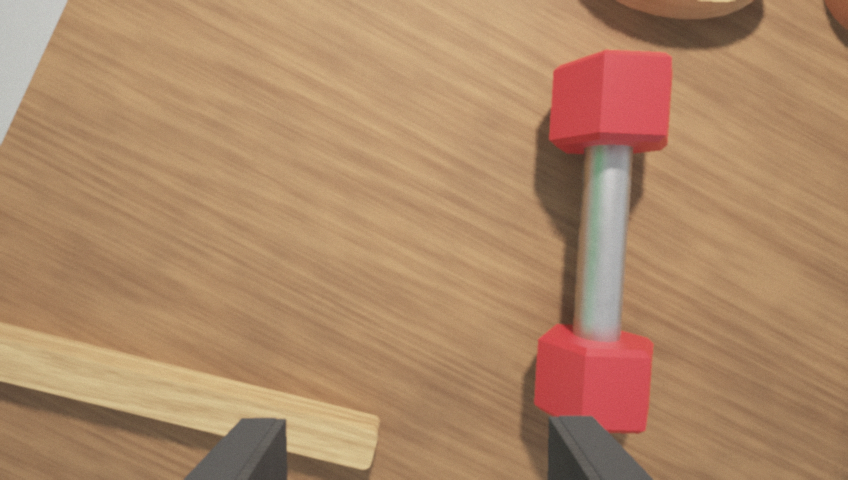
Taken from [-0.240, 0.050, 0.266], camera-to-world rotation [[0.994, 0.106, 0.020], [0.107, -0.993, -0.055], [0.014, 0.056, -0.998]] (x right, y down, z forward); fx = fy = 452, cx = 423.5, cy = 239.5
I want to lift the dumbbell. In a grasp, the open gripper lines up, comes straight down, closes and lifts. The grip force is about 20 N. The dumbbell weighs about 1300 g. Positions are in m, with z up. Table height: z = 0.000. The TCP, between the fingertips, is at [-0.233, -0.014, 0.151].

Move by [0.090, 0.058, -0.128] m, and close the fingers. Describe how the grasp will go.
It's held firmly, and lifts cleanly.

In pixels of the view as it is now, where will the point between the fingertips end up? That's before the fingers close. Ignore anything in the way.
[594, 245]

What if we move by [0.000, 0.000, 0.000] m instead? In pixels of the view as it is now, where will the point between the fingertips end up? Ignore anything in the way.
[419, 460]

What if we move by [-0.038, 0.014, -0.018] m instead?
[297, 371]
